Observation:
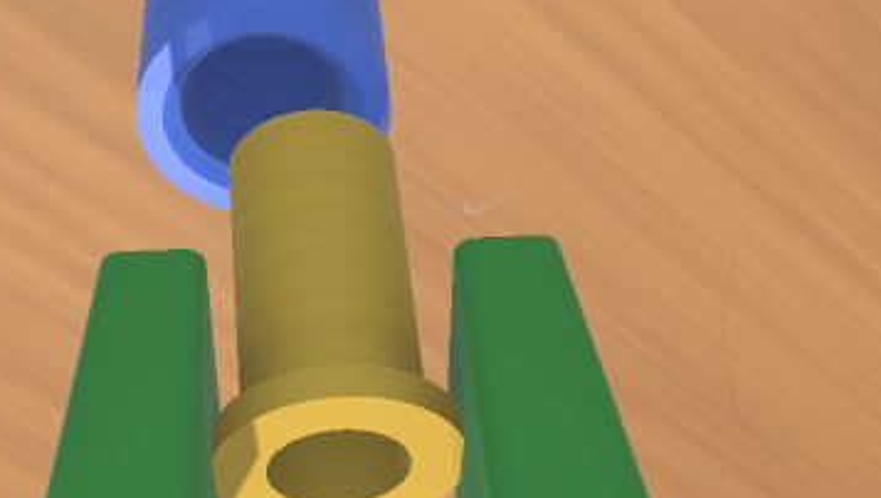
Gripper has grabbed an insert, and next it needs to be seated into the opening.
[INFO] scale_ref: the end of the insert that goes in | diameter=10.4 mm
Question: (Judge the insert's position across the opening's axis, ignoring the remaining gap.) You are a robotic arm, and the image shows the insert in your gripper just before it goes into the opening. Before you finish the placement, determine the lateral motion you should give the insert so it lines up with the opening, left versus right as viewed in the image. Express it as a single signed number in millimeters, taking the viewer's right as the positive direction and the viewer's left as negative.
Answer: -2.9 mm
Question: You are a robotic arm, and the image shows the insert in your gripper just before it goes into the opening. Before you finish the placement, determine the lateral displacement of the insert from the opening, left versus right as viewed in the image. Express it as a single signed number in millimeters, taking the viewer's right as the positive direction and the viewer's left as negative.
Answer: +2.9 mm
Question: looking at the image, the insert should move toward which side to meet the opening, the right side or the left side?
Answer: the left side
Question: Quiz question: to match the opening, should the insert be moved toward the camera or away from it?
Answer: Toward it
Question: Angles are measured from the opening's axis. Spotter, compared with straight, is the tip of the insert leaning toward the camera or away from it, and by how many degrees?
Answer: Toward the camera, 10°
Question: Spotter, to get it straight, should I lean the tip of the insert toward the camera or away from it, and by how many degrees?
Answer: Away from the camera, 10°
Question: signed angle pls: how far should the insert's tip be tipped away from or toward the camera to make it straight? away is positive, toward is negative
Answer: +10°
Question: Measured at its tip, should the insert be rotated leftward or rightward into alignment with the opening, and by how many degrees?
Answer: Rightward, 2°
